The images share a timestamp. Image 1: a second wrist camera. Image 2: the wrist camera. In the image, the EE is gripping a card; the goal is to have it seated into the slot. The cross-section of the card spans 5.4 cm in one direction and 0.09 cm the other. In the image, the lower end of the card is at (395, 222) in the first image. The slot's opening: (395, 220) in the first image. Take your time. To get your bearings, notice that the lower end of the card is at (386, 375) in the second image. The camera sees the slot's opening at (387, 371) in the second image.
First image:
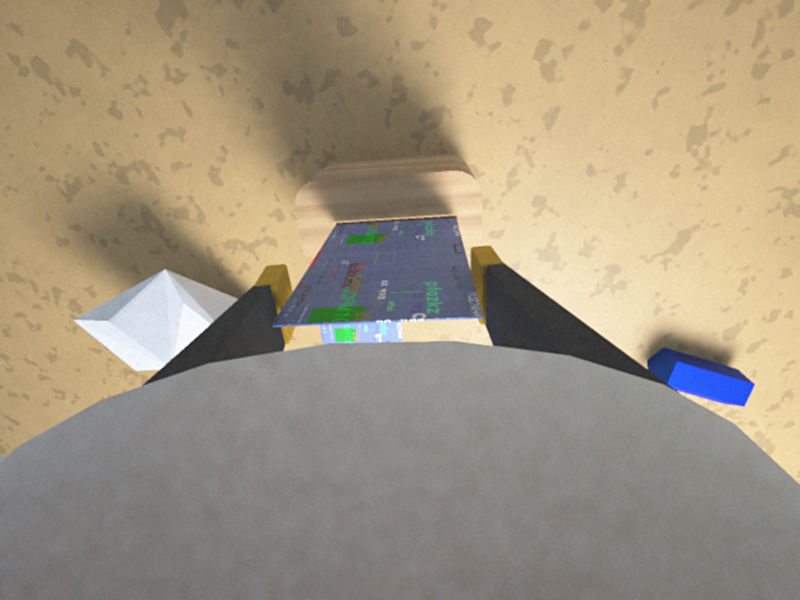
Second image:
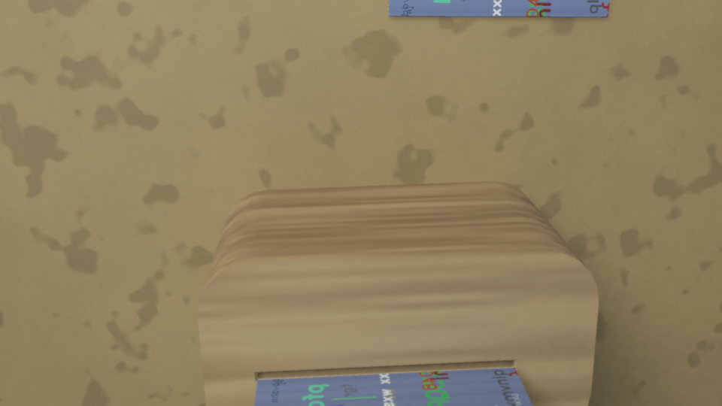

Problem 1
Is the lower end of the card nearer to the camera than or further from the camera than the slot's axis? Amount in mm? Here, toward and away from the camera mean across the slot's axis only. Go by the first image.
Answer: 0.0 mm
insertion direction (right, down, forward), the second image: [-0.06, -0.32, 0.95]
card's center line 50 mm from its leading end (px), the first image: (386, 266)
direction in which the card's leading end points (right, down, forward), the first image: [0.05, -0.47, 0.88]
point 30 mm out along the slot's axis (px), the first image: (390, 243)
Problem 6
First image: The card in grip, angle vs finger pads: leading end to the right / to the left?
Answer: right
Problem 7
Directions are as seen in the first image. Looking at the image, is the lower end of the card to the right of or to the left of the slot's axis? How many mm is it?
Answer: right, 0.2 mm
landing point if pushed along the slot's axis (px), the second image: (386, 371)
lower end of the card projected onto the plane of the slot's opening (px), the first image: (395, 221)
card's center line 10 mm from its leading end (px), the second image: (391, 401)
